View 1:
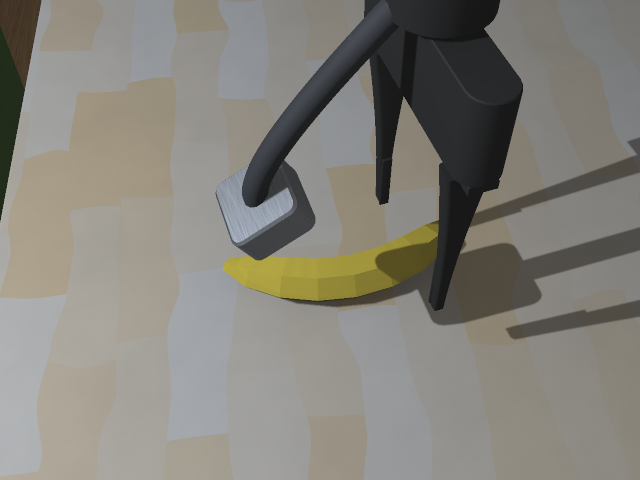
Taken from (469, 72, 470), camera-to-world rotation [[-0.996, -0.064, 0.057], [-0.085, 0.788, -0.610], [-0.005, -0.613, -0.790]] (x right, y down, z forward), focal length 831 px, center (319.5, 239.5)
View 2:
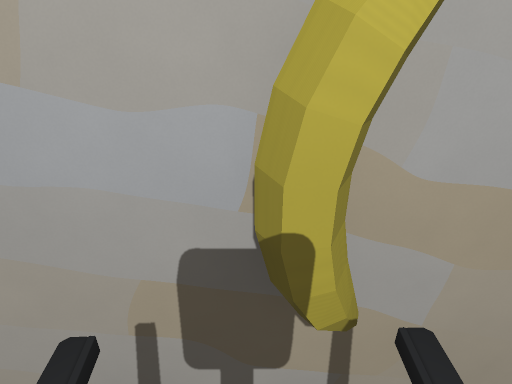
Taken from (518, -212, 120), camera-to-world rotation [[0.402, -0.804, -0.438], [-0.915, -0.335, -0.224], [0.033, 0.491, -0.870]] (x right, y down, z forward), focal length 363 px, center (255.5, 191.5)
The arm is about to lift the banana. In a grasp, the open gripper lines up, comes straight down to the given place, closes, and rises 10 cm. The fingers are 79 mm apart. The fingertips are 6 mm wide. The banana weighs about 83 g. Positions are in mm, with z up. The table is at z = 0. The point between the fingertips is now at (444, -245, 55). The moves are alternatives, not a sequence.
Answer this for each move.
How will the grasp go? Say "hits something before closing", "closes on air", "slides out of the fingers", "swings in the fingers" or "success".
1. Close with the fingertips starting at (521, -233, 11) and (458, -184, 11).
hits something before closing
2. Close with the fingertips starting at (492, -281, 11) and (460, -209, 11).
success
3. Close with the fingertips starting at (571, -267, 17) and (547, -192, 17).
closes on air
